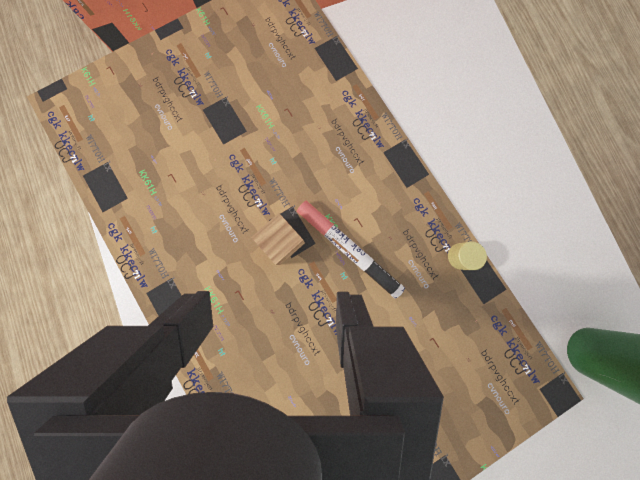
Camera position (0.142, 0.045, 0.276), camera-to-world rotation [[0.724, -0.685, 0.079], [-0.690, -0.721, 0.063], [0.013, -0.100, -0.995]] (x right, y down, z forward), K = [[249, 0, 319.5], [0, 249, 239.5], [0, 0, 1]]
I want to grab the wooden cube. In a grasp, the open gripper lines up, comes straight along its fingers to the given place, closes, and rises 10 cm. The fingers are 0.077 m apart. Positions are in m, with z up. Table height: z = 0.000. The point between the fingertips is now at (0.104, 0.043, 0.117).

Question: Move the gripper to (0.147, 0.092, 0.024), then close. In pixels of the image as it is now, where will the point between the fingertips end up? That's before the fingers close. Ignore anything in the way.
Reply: (287, 227)

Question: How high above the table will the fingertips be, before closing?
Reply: 0.024 m

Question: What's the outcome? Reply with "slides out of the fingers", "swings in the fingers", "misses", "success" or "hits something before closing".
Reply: success

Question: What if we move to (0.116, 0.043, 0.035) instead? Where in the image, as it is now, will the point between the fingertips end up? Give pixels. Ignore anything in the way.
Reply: (297, 285)

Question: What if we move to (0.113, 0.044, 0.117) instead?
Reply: (284, 297)

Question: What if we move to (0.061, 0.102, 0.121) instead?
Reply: (155, 288)

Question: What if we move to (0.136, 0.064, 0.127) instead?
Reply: (286, 249)
